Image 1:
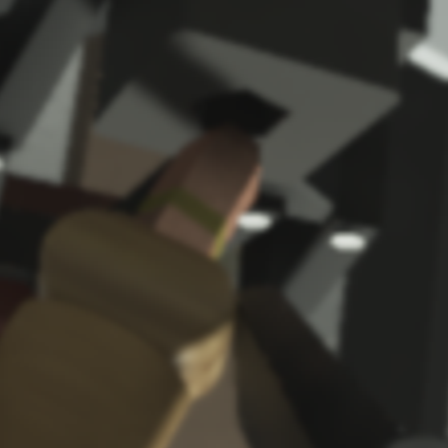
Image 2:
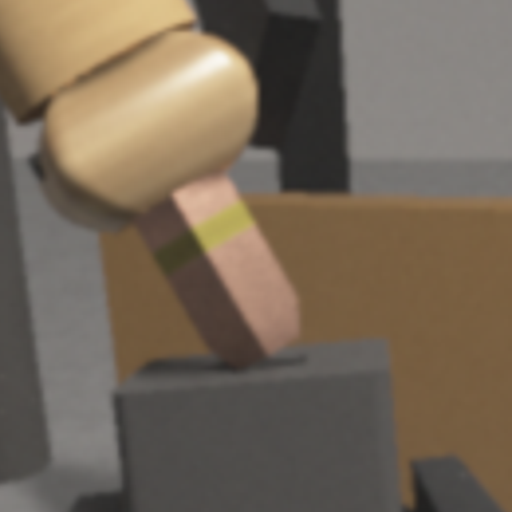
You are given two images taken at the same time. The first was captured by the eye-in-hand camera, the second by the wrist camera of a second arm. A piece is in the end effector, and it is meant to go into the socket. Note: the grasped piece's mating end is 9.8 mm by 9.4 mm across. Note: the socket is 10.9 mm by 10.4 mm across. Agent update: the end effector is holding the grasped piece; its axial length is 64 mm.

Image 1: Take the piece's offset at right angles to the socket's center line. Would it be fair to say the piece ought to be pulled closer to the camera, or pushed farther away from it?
pulled
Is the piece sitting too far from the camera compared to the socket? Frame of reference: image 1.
Yes
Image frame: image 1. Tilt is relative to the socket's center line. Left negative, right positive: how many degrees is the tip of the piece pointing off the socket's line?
22°
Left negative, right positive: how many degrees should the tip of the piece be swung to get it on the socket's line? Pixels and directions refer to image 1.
-22°
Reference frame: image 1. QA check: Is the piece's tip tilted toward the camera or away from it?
The tip is tilted 11° away from the camera.
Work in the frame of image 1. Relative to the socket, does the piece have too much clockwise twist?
No.
